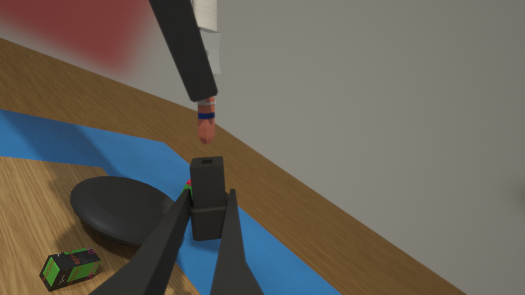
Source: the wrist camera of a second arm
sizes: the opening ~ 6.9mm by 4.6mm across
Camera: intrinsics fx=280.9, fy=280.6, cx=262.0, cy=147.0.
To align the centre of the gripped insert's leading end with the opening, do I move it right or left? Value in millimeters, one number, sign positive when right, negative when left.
0

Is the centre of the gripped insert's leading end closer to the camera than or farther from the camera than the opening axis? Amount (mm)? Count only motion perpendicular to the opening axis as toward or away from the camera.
2 mm farther

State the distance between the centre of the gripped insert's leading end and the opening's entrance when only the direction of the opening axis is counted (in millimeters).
8

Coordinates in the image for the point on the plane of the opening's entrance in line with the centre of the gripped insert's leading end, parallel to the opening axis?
(208, 160)

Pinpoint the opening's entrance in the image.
(207, 161)

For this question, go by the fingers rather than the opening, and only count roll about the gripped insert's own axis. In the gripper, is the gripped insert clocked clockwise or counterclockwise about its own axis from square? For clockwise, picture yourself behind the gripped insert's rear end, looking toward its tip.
clockwise

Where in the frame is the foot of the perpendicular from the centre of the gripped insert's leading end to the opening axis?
(205, 144)

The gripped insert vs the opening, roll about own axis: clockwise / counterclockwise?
clockwise

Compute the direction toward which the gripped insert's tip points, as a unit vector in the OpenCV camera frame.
[-0.04, 0.97, 0.24]

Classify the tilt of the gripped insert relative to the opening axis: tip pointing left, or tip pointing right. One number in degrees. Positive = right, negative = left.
-4

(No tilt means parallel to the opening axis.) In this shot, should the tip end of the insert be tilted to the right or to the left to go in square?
It should be tilted to the right.

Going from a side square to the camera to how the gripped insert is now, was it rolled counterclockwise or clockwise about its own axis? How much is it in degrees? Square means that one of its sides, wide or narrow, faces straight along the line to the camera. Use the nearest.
Hard to tell from this view: somewhere between 52 degrees clockwise and 21 degrees clockwise. A closer look or another angle would help.

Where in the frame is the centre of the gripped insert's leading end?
(206, 143)

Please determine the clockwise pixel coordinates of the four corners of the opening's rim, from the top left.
(202, 160), (212, 159), (212, 163), (201, 164)

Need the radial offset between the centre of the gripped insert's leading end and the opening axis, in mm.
2
